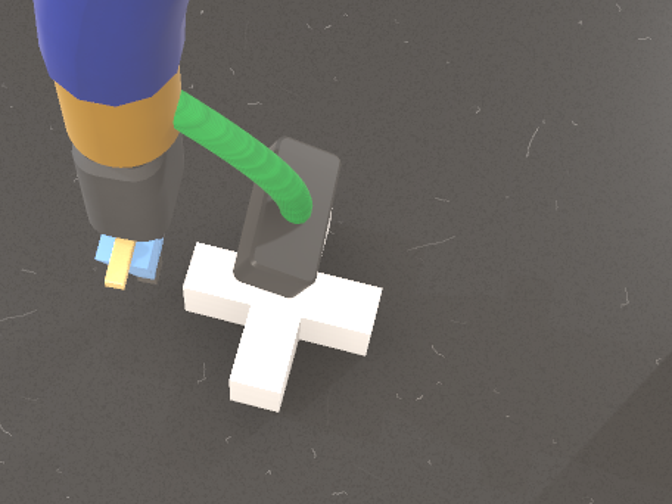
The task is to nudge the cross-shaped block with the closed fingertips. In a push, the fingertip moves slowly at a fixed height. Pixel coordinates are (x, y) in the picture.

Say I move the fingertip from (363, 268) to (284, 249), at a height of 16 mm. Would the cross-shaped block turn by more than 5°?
Yes.
